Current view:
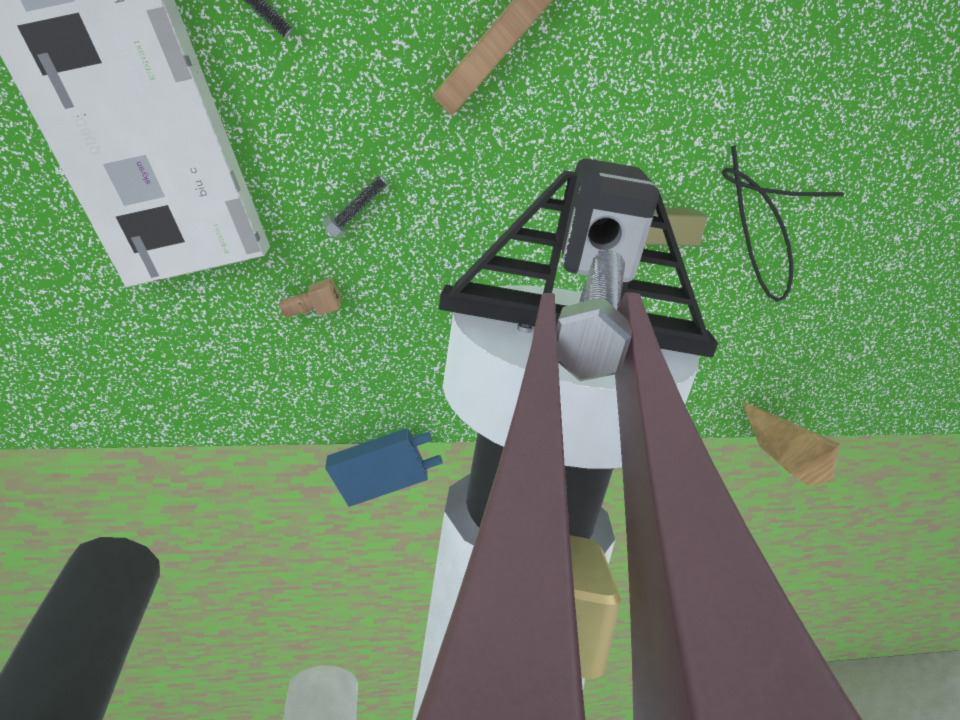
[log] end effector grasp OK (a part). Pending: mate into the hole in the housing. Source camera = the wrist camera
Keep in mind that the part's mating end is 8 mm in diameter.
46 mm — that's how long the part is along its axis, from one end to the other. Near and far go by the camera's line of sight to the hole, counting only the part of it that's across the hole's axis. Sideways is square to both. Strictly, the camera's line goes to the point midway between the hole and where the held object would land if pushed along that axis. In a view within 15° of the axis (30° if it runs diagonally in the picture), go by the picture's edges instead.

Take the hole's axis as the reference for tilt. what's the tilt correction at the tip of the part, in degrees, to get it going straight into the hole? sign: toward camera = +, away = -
+4°
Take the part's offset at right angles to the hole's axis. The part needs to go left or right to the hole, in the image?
Right
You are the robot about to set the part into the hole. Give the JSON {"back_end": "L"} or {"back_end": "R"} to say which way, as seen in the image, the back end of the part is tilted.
{"back_end": "L"}
